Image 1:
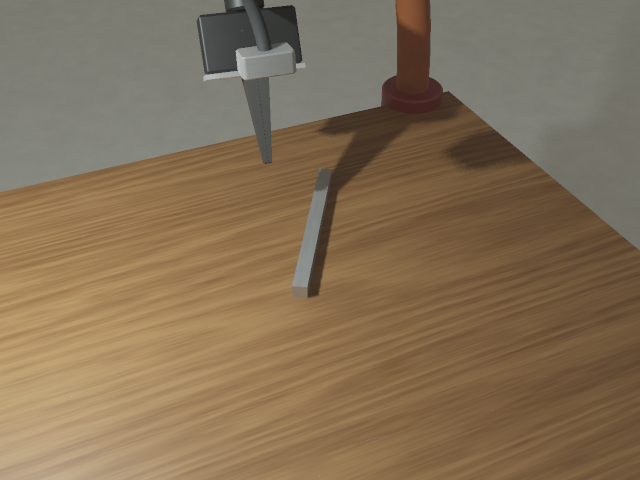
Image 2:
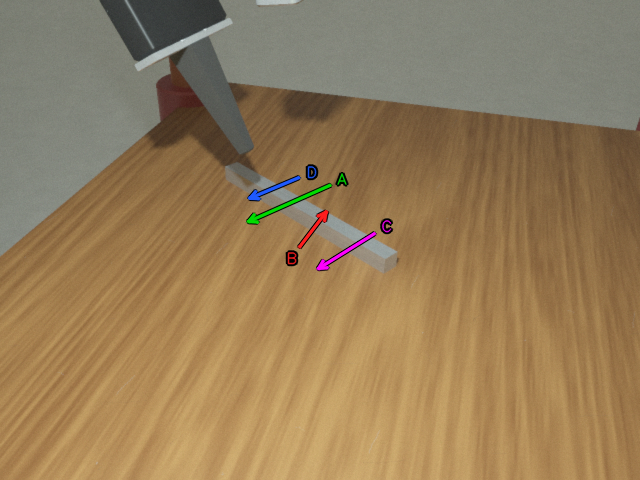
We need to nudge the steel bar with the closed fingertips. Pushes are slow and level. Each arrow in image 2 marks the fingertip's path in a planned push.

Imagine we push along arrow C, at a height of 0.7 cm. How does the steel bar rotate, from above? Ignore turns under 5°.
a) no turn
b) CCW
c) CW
c

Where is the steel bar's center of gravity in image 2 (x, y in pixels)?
(302, 211)
